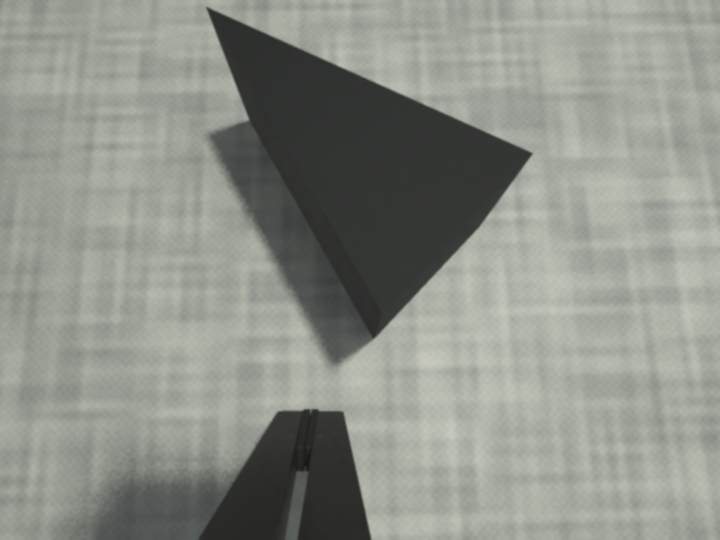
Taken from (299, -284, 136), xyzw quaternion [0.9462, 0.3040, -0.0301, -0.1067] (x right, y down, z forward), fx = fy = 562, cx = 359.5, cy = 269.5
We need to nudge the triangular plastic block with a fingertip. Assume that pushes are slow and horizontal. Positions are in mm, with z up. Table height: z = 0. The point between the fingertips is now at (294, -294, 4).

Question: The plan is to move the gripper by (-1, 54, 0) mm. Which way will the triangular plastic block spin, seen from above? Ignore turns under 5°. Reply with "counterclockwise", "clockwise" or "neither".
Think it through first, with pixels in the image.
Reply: The push goes from (311, 419) to (440, 232).
In the image, it goes mostly up.
The center of mass is at (367, 195). Projected to the push's height, it's at (366, 220).
The push's line passes right of the center of mass.
Pushing up, right of the center of mass, turns it counterclockwise.
Answer: counterclockwise
